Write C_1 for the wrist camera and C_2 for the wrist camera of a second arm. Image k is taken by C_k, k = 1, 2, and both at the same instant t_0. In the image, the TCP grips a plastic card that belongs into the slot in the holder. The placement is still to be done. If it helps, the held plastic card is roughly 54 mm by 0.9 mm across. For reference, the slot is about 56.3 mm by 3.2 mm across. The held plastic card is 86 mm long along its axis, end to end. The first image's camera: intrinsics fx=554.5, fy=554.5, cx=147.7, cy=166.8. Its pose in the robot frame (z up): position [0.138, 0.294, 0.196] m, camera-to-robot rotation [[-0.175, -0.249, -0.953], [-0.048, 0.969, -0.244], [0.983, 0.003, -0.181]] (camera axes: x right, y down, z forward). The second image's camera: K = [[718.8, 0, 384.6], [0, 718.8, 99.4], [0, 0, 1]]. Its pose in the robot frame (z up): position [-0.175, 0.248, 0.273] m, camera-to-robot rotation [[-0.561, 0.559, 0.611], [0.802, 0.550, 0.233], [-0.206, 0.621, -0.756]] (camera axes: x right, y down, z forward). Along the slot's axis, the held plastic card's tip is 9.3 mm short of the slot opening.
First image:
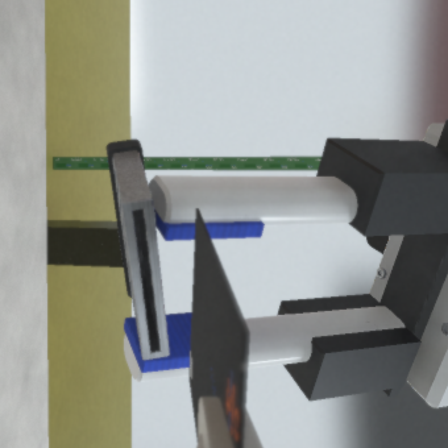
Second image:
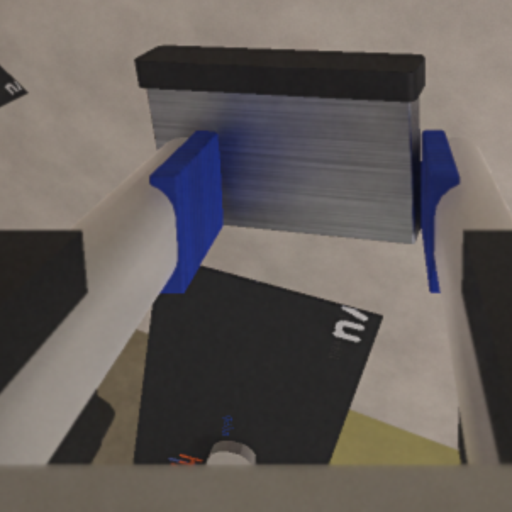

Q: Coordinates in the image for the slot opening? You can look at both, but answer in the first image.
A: (147, 286)
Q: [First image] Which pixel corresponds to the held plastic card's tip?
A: (193, 295)
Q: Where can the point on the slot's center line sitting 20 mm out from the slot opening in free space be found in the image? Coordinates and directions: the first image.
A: (157, 330)
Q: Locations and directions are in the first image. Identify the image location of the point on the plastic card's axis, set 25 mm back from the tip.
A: (201, 330)
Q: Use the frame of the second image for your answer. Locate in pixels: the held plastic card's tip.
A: (271, 285)
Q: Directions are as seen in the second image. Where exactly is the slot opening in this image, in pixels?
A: (292, 222)
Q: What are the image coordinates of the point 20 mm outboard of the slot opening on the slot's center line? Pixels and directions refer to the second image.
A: (299, 291)
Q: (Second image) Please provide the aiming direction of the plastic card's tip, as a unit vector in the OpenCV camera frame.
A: [0.25, -0.82, -0.51]
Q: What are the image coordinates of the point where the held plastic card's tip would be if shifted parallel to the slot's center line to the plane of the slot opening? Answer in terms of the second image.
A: (267, 251)
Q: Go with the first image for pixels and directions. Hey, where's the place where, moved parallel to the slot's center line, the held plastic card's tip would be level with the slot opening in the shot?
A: (187, 276)
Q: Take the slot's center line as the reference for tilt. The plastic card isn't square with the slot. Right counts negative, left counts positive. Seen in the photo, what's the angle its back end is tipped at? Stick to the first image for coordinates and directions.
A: 3°
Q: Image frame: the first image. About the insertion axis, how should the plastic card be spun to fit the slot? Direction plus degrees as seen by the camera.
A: CCW 8°
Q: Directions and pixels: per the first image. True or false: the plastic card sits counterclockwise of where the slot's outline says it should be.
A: False.
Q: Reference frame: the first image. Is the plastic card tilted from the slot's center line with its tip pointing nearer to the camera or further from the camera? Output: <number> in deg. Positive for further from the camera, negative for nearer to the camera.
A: 20
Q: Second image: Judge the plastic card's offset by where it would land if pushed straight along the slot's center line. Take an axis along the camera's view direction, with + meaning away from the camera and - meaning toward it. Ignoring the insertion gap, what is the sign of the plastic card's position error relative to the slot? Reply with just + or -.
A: -
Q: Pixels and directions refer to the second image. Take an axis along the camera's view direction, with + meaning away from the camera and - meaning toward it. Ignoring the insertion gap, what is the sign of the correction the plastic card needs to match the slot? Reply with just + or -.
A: +
